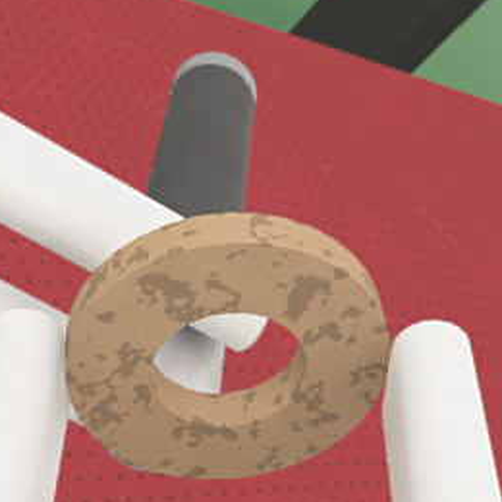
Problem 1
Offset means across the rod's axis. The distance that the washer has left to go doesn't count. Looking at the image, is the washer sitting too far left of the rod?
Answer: No
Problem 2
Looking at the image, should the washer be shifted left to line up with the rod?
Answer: Yes
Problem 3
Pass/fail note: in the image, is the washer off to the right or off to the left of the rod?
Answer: Off to the right
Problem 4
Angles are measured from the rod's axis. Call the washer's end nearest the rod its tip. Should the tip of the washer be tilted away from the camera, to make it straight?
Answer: Yes
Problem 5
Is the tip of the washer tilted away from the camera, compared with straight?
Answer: No
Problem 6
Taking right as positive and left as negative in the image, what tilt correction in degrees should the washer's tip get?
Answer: 10°
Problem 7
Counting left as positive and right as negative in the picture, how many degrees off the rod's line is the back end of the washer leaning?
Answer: -10°
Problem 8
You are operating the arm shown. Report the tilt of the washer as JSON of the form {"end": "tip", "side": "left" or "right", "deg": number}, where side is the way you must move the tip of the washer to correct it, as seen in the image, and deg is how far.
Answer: {"end": "tip", "side": "right", "deg": 10}
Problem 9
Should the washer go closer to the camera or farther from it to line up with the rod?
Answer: Farther
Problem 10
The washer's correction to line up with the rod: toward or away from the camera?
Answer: Away
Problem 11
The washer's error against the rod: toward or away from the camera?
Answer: Toward
